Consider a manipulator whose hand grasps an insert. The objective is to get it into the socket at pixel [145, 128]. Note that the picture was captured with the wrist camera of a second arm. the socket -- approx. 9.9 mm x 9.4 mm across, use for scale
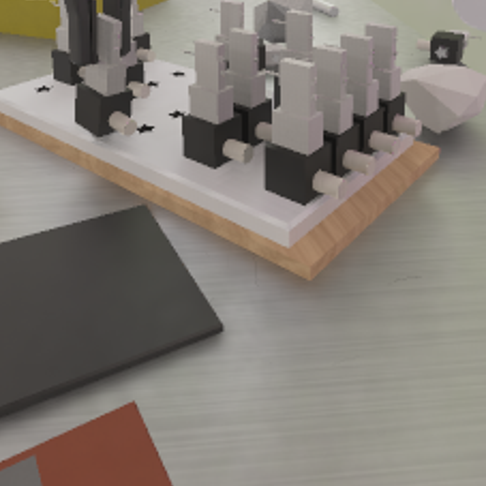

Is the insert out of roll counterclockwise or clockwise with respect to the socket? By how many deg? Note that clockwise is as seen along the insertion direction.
Hard to tell from this view: probably between 31° clockwise and 17° counterclockwise. I'd look again from closer, or from another side.

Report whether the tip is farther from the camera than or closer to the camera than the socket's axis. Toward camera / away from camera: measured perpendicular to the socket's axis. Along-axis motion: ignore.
closer

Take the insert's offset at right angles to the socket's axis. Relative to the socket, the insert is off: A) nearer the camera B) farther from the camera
A

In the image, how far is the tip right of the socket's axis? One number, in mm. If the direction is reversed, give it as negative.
-17.7

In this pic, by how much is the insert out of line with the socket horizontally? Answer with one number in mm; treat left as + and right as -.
+17.7 mm
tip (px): [101, 137]
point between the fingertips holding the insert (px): [101, 59]
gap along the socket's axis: 1.1 mm
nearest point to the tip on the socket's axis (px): [145, 126]
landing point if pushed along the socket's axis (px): [101, 140]
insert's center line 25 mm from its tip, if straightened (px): [97, 78]
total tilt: 8°
